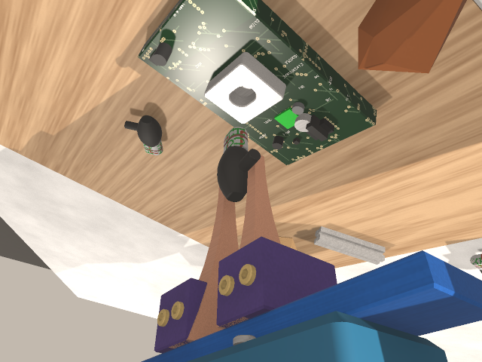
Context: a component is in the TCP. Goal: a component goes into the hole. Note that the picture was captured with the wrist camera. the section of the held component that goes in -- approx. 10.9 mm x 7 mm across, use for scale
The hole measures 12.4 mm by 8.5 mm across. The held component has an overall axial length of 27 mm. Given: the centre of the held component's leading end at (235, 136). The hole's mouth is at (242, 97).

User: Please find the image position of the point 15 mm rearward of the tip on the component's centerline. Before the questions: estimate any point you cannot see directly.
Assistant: (235, 167)

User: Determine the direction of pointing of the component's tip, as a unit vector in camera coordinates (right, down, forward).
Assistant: [0.00, -0.80, 0.60]

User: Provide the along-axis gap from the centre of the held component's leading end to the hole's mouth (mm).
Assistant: 23.3

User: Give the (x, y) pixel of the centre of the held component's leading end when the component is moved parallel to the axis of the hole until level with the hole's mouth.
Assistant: (249, 92)

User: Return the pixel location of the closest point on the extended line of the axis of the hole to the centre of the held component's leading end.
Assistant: (228, 140)

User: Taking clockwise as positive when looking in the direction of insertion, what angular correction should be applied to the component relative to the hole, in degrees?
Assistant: 11°

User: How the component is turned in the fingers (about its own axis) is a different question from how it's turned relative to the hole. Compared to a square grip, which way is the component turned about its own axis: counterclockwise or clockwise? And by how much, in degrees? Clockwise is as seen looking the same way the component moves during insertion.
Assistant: 9° counterclockwise

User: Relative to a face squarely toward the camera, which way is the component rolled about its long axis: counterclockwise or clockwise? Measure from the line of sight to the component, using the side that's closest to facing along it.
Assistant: clockwise

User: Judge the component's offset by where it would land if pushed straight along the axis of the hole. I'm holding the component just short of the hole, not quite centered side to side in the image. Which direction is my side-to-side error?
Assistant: Rightward.

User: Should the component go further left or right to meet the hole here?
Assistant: left

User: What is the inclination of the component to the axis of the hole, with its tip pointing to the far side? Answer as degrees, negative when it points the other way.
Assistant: 7

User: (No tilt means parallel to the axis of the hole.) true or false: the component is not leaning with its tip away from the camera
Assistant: false

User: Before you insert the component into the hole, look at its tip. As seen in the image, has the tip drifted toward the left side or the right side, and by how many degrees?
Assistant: The left side, 12 degrees

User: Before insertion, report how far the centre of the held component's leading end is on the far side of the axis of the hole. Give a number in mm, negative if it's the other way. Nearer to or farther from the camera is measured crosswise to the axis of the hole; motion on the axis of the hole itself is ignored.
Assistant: -3.9

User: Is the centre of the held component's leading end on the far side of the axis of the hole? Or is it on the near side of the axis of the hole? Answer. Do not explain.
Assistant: near side
